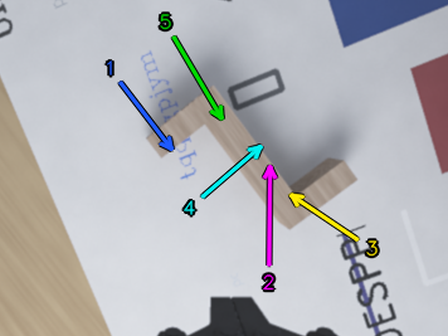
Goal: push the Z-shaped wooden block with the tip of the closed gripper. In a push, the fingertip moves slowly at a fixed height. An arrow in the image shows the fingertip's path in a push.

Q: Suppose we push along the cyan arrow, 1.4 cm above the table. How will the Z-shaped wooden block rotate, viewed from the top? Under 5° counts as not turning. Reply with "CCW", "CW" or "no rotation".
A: no rotation
